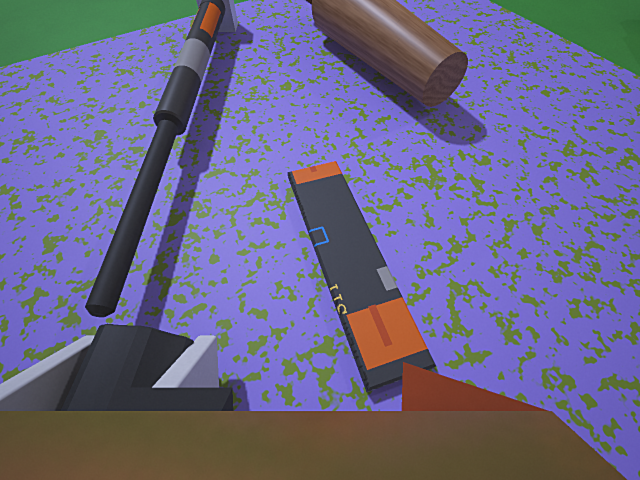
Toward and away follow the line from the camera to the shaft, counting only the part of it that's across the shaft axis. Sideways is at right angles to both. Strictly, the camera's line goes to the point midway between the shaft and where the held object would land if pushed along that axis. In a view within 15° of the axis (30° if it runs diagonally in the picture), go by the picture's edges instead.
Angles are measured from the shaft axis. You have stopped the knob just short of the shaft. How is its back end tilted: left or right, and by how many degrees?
Left, 4°

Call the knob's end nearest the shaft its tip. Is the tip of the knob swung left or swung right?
It's swung right.

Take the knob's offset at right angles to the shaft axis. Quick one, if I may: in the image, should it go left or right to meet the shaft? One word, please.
left

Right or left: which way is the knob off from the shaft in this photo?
It's off to the right.
